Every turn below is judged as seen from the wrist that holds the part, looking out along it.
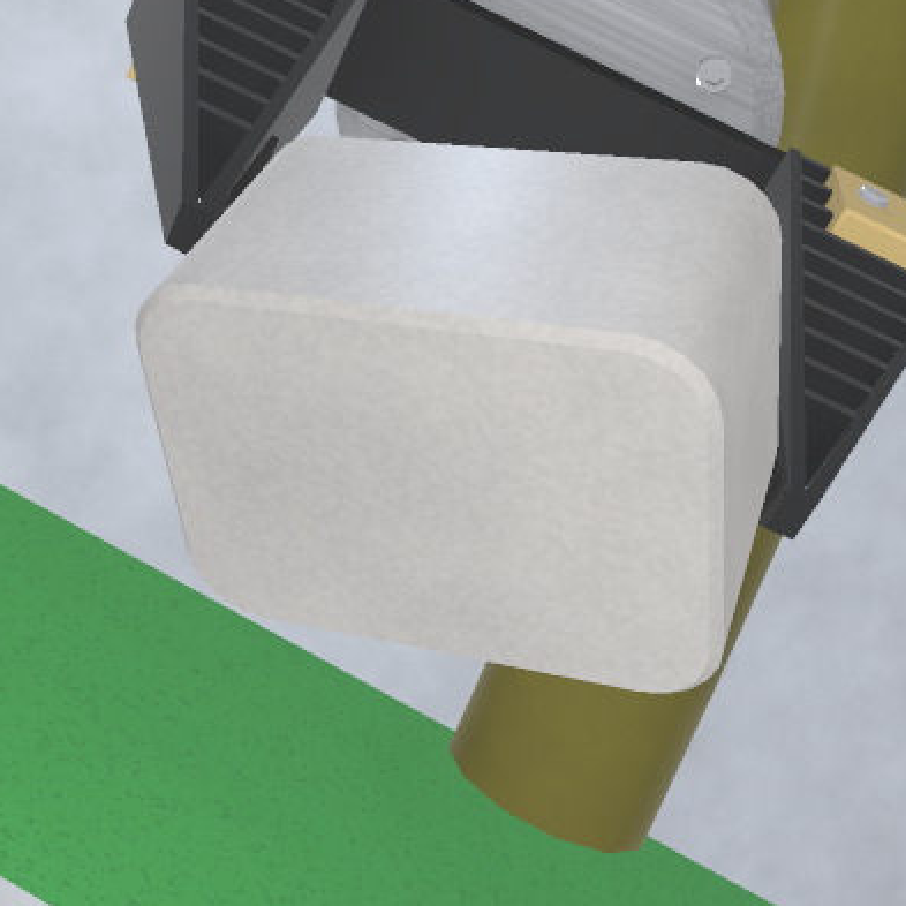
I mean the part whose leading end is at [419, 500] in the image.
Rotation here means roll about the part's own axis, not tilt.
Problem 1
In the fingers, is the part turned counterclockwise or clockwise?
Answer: clockwise
